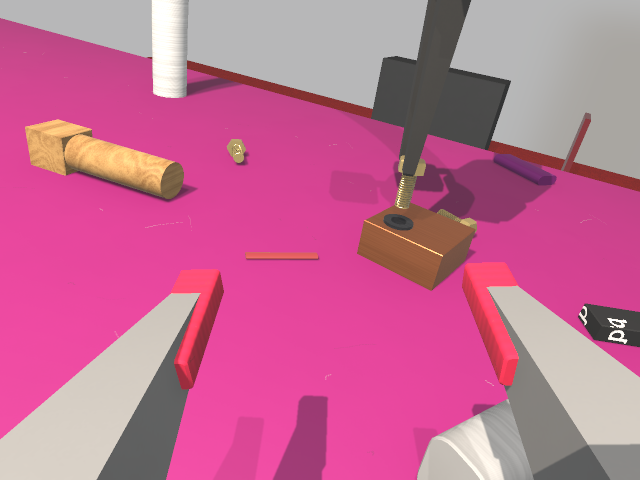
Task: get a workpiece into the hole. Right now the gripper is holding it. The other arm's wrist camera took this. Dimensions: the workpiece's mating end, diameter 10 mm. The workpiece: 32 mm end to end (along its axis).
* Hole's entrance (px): (398, 220)
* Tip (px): (401, 205)
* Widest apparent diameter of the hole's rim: 17 px
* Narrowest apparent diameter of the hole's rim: 7 px
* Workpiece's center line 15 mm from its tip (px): (407, 184)
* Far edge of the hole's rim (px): (399, 217)
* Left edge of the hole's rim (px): (390, 218)
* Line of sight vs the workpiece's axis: 68°
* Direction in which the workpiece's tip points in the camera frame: [-0.14, 0.87, 0.48]
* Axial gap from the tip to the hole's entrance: 11 mm
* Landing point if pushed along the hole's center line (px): (398, 220)
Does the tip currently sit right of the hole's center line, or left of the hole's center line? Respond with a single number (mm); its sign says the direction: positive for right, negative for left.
-1
